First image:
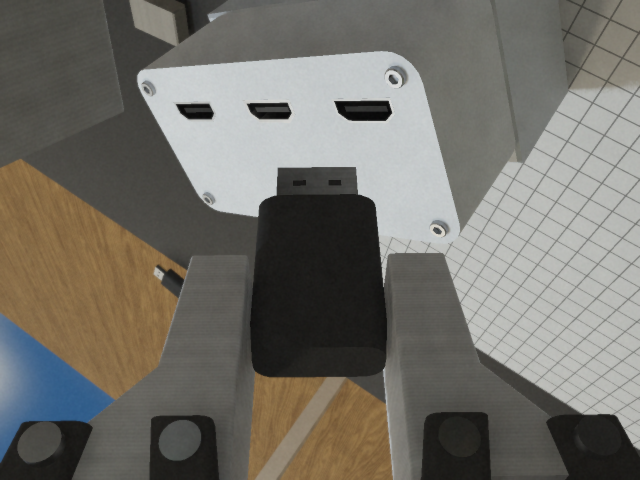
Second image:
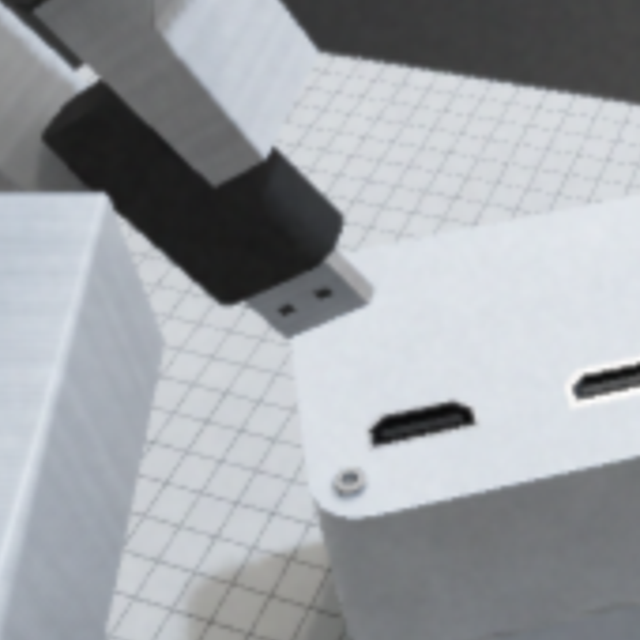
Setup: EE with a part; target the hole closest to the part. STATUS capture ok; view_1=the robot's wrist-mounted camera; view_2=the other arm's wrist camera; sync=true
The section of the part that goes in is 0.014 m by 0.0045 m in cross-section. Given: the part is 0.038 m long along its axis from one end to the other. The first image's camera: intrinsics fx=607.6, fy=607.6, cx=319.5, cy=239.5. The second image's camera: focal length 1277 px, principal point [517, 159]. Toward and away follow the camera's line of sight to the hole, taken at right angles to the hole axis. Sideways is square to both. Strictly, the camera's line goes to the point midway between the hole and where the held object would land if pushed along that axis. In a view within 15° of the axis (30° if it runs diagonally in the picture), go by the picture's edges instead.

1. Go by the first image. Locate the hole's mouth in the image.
[363, 110]

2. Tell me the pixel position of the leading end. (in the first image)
[317, 175]

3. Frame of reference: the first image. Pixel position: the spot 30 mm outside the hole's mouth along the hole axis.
[285, 192]

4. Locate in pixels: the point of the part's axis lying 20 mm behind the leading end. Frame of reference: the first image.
[317, 261]

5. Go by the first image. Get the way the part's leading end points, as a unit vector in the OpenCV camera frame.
[-0.01, -0.76, 0.65]

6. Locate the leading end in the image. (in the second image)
[333, 310]

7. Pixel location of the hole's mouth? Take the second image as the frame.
[421, 422]

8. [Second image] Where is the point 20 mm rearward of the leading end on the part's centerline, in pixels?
[219, 201]

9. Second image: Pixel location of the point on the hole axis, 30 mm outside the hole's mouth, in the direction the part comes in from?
[396, 267]

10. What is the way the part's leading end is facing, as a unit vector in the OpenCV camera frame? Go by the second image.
[0.59, 0.67, 0.44]

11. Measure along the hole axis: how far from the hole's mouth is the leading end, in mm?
28 mm

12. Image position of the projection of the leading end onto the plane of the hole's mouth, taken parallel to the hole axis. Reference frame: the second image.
[364, 456]

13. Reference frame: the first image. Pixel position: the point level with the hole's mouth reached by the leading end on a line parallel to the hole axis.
[392, 95]

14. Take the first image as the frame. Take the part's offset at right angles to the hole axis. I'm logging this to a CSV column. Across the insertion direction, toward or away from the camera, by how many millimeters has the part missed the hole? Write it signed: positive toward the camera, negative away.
9

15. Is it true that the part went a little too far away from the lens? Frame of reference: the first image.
No

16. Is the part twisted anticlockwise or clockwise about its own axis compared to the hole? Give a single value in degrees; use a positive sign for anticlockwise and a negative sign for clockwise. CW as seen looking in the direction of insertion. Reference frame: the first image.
-23

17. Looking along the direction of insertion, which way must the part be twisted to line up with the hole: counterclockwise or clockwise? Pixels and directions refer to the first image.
counterclockwise

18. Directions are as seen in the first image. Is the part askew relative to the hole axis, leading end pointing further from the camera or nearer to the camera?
Further

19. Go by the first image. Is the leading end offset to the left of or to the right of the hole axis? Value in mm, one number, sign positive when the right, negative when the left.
2

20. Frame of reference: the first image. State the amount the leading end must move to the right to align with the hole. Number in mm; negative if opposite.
-2
